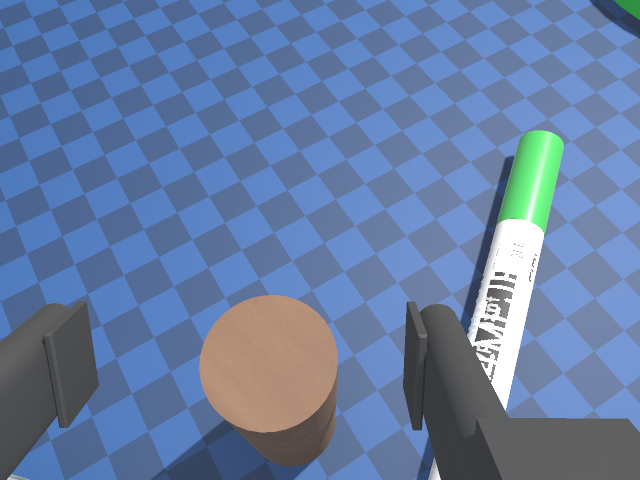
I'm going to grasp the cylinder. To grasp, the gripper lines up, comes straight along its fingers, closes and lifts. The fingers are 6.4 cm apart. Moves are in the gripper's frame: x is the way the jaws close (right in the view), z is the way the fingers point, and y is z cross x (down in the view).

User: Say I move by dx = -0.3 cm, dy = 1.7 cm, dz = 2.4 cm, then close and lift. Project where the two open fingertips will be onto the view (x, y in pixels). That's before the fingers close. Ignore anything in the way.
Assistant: (131, 356) and (379, 357)

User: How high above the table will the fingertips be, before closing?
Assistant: 3.8 cm

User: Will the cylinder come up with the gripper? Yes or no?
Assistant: Yes

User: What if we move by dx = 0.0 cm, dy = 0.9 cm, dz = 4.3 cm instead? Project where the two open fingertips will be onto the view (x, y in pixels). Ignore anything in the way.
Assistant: (160, 298) and (383, 298)

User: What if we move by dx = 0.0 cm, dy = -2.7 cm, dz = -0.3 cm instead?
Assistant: (68, 222) and (412, 222)

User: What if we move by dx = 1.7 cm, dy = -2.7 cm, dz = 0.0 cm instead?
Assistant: (165, 219) and (502, 218)

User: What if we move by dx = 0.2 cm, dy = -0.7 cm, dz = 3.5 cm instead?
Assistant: (154, 254) and (397, 254)

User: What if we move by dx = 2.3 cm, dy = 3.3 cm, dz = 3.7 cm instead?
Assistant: (242, 383) and (465, 384)
